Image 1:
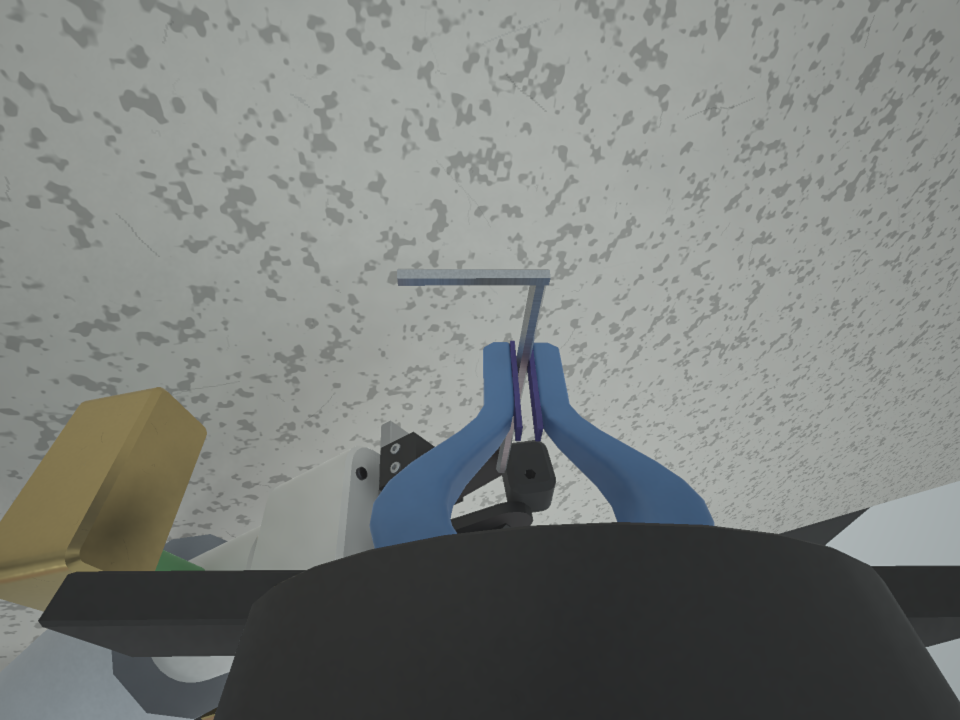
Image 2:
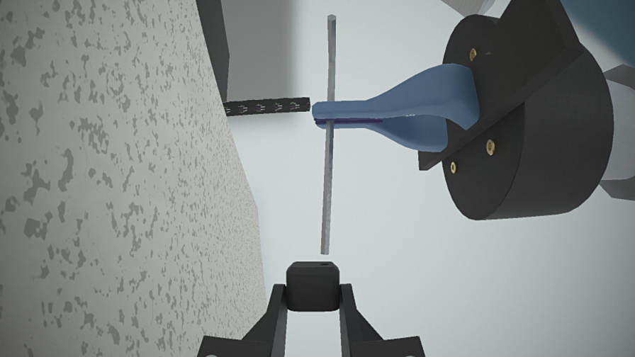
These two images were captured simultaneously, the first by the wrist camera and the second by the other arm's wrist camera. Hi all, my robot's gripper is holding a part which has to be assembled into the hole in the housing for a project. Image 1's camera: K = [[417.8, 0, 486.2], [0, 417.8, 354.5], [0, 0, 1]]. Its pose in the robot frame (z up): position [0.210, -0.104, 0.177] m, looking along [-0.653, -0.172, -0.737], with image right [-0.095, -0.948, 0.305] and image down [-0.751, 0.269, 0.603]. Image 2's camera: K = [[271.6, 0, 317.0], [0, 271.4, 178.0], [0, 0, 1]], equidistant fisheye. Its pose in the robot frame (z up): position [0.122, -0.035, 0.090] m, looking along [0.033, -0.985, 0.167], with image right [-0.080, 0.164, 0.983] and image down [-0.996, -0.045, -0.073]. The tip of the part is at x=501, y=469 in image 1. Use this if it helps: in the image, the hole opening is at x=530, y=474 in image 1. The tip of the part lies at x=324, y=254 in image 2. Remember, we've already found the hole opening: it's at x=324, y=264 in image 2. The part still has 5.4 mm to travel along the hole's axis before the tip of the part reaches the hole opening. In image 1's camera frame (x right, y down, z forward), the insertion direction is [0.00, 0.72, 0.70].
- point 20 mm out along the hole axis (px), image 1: x=535, y=437
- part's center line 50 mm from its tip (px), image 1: x=523, y=358
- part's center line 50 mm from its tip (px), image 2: x=330, y=110
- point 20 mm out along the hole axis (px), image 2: x=323, y=209
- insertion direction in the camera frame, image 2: [0.01, 0.99, -0.12]
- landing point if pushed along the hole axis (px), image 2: x=324, y=270
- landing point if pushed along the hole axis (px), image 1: x=500, y=478

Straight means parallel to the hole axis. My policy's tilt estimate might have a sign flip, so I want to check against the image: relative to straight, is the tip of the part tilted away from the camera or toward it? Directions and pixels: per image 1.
The tip is tilted away from the camera.

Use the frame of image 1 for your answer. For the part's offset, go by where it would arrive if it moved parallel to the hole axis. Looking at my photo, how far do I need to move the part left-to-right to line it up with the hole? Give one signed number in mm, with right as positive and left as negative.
+9.2 mm

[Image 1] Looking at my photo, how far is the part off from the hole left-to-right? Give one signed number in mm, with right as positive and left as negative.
-9.2 mm

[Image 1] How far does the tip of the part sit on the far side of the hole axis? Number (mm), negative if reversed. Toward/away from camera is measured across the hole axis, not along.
-2.6

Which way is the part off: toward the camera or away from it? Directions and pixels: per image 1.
Toward the camera, 2.6 mm.

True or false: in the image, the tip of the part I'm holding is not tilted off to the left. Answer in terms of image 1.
False

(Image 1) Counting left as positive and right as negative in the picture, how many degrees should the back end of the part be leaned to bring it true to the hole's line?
4.6°
